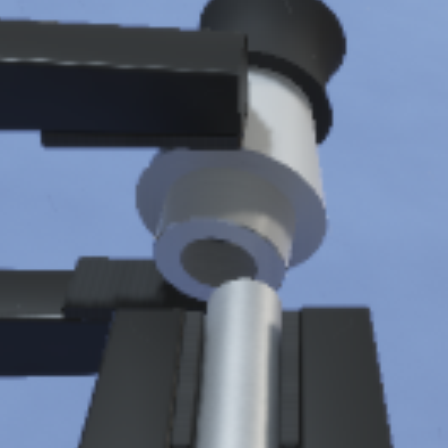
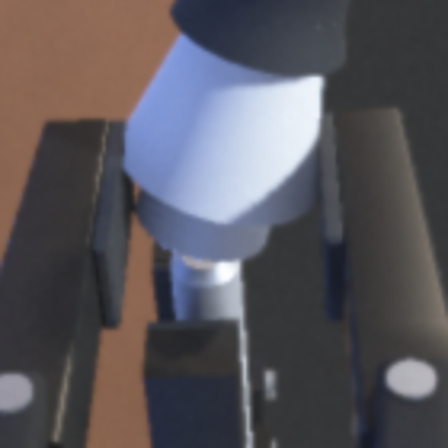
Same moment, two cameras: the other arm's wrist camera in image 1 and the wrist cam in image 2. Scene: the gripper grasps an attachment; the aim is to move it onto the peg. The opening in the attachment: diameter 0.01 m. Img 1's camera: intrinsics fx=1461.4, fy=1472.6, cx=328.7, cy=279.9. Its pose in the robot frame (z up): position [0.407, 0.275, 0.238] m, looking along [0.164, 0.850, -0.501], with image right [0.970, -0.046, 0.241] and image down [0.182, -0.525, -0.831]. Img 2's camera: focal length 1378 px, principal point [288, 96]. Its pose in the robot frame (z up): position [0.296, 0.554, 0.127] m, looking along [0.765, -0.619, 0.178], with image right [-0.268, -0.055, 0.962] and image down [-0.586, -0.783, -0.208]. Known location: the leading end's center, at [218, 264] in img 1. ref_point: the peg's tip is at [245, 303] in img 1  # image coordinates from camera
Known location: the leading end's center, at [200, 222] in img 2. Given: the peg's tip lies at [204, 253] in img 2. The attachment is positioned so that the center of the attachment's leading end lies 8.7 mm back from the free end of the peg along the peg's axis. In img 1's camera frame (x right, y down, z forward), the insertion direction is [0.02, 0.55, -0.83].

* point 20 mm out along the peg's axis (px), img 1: [249, 218]
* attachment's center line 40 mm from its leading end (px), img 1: [270, 48]
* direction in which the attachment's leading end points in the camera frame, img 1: [-0.14, 0.77, -0.62]
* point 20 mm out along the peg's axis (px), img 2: [194, 135]
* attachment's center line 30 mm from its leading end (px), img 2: [263, 14]
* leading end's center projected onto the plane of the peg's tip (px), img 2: [204, 272]
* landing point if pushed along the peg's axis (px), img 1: [215, 303]
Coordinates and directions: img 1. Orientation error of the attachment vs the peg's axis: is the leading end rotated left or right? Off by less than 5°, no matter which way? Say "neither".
left
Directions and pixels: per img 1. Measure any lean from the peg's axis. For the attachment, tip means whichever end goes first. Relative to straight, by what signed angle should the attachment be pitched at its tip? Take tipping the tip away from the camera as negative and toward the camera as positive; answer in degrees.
+19°
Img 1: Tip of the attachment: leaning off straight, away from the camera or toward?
Away
